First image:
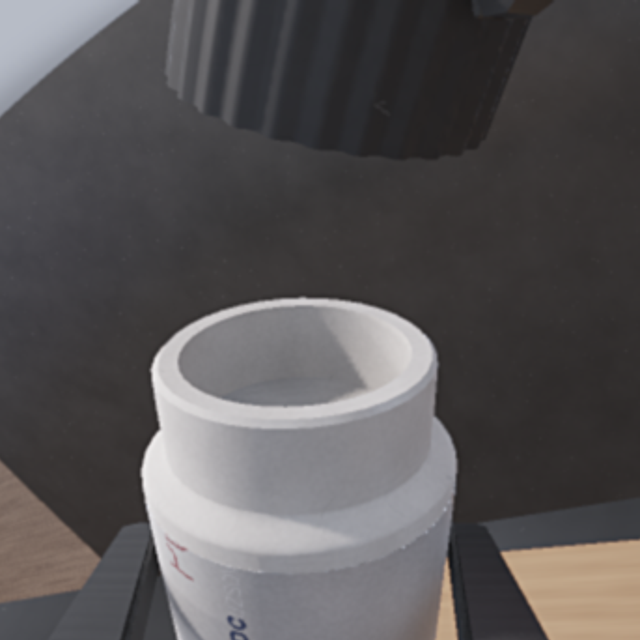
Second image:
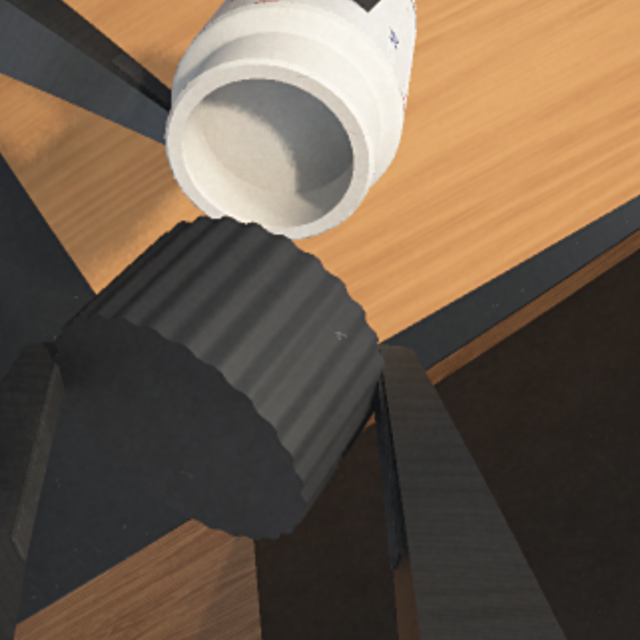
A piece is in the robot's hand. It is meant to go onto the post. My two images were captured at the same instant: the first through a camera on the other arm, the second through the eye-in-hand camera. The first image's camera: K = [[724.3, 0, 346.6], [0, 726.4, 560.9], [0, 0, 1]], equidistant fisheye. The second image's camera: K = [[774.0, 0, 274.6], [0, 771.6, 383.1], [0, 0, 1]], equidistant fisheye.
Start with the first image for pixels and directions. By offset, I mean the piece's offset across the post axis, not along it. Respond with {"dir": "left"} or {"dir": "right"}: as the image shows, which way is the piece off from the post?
{"dir": "right"}
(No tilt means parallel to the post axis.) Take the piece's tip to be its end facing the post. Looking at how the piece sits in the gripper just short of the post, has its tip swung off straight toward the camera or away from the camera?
Its tip has swung 15° away from the camera.
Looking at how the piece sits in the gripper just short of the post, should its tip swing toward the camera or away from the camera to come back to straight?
Its tip should swing 15° toward the camera.
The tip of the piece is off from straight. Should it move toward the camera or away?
toward
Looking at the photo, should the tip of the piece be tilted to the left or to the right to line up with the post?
To the right.
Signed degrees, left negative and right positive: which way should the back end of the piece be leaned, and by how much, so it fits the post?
-12°
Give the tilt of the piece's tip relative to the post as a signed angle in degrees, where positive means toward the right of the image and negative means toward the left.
-12°
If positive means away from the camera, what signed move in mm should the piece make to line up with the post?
-12.2 mm
